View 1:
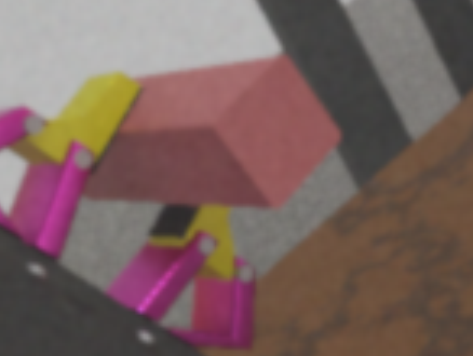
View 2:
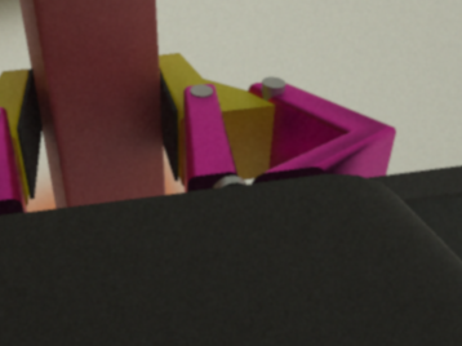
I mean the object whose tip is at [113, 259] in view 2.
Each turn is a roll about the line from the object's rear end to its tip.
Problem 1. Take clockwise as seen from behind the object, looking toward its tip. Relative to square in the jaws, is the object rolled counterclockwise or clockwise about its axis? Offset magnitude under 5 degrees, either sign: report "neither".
counterclockwise

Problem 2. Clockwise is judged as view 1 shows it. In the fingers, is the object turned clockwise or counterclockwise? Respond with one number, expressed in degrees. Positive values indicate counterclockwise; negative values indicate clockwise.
-16

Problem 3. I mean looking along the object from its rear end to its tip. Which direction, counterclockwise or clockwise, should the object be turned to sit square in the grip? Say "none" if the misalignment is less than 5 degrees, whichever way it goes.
clockwise

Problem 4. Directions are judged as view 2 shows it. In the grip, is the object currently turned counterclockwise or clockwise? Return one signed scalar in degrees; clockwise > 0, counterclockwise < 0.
-16
